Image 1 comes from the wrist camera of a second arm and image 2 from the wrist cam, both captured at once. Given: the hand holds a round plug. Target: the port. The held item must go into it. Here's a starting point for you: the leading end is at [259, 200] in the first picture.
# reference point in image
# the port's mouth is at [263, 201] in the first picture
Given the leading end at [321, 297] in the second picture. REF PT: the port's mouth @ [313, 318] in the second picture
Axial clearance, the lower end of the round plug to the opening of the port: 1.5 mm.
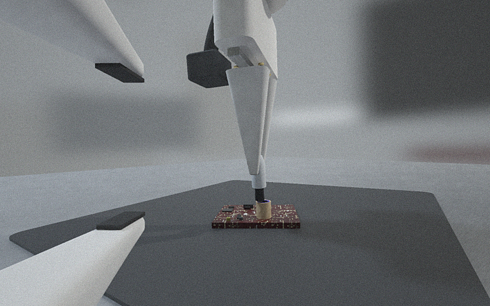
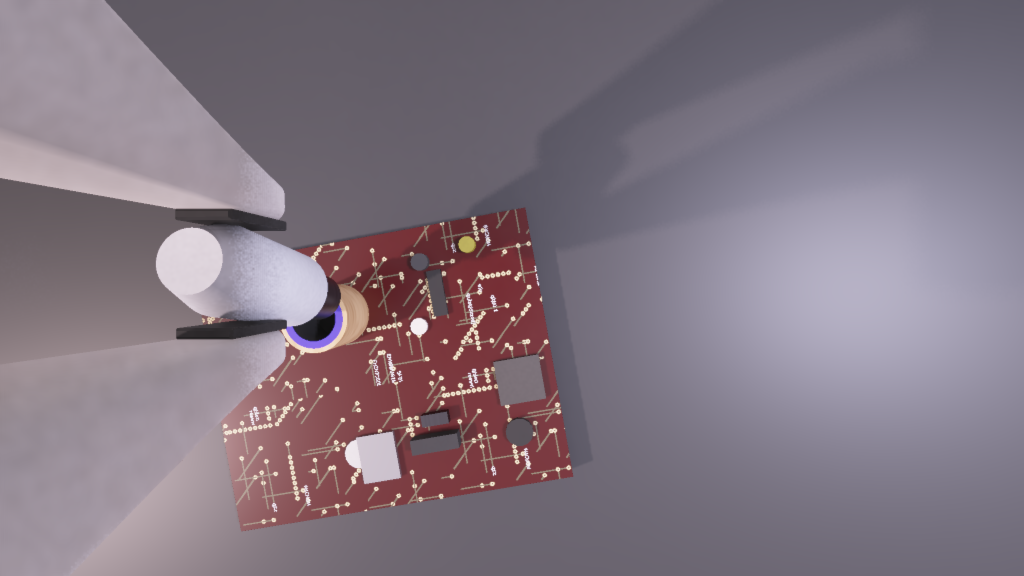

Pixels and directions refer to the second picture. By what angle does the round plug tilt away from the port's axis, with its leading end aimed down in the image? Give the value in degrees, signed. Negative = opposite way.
8
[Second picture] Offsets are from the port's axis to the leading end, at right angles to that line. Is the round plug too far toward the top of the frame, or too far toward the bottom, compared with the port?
Too far toward the top
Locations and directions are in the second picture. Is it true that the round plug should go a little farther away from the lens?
Yes
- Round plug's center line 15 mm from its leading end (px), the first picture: [259, 185]
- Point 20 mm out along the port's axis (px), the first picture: [262, 180]
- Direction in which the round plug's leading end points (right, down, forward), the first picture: [0.07, 0.98, 0.17]
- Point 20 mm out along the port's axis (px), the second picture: [266, 327]
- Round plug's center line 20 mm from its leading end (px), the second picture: [275, 285]
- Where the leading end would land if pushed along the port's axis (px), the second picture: [324, 297]
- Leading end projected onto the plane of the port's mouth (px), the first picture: [260, 202]
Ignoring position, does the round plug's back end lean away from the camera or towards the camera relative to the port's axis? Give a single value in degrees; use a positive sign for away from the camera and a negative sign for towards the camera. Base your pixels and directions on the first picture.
-8
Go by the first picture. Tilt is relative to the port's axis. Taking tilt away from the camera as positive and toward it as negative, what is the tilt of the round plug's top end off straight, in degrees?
-8°
